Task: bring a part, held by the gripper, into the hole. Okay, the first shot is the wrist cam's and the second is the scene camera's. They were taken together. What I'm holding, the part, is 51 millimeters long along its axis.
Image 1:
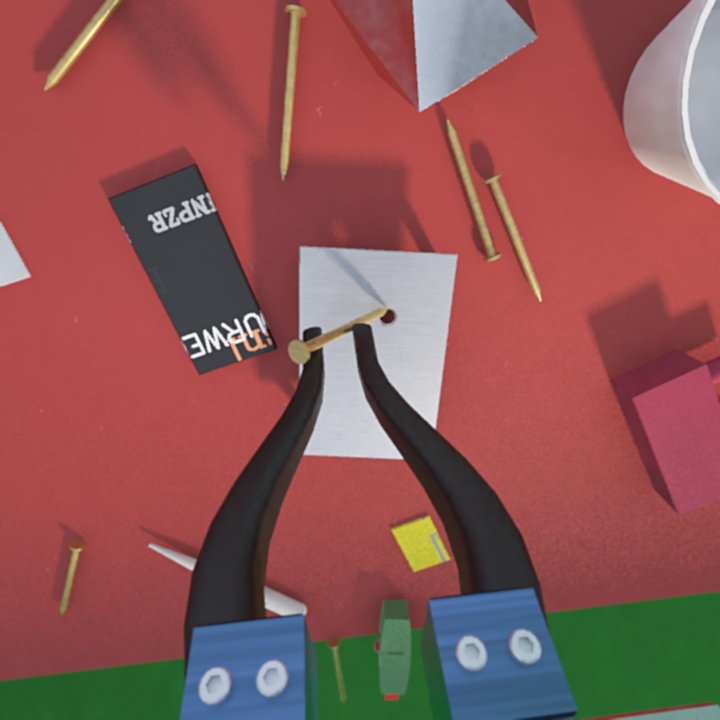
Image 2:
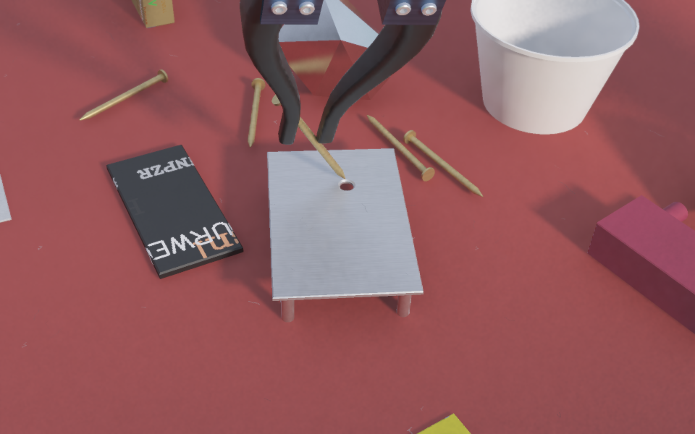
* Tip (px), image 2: [345, 178]
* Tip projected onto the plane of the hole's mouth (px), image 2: [345, 179]
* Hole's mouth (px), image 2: [346, 185]
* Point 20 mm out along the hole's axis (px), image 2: [348, 146]
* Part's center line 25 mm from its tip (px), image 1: [349, 327]
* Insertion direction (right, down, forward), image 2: [-0.03, 0.73, 0.68]
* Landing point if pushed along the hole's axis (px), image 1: [387, 308]
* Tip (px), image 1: [387, 308]
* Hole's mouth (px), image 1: [387, 317]
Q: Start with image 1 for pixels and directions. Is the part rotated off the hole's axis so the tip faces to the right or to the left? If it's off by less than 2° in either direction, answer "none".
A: Right
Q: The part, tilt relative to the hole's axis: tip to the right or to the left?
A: Right
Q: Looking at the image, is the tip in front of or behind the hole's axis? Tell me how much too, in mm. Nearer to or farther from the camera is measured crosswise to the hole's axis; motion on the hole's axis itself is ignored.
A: 3 mm in front
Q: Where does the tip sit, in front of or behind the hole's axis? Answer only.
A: In front
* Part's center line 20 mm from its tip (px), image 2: [320, 148]
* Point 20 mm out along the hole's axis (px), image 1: [390, 334]
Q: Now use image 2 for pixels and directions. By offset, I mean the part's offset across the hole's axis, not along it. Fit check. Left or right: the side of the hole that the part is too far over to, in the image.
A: Left
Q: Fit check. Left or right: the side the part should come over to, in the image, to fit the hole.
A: Right
